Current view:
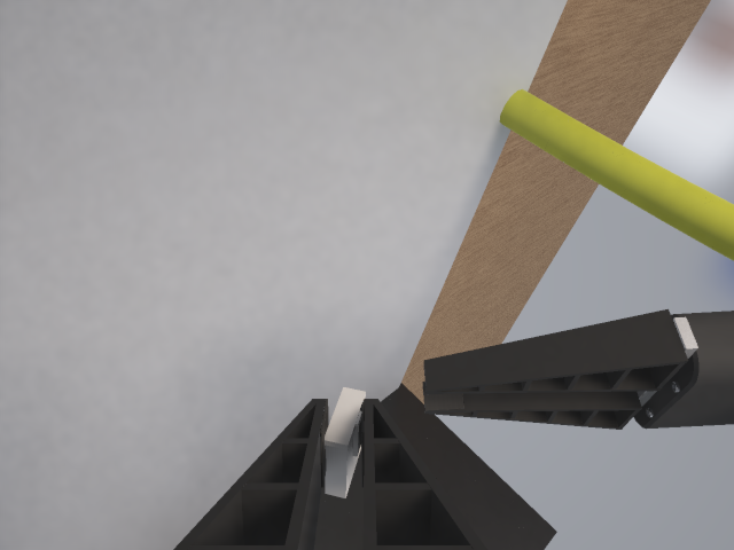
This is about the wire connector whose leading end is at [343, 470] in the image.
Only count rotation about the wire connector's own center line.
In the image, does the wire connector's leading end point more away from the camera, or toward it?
away

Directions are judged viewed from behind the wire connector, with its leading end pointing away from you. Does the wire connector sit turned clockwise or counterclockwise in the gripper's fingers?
clockwise

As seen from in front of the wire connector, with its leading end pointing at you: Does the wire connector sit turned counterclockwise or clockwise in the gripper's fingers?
counterclockwise
